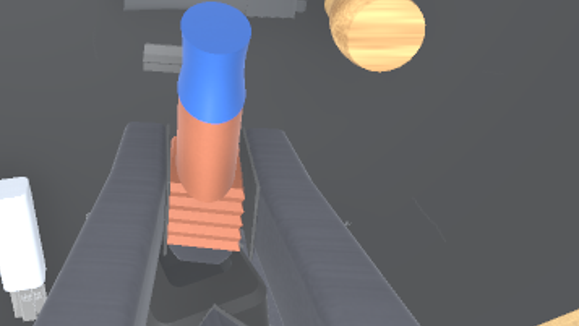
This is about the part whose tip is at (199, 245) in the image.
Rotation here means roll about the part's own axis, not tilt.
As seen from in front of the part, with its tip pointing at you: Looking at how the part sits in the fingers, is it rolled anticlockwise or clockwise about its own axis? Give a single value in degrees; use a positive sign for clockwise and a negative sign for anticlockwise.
-4
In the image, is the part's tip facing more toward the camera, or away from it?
away
